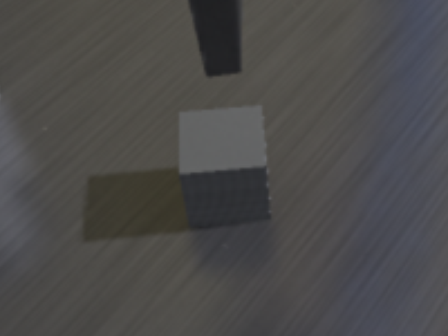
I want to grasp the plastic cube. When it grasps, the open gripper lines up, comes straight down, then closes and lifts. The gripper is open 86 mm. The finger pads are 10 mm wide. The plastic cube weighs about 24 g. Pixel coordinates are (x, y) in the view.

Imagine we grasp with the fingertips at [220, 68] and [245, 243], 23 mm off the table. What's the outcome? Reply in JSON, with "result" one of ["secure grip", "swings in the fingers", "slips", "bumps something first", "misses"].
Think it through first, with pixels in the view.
Way in: clear.
The fingers overlap it by 7 mm from their tips.
Width at the pads: 29 mm
Once gripped, the pads press on it head-on.
Weight: about 24 g
Center of mass: [225, 166], 3 mm horizontally from the middle of where it's gripped
The pads can hold that.
Answer: {"result": "secure grip"}
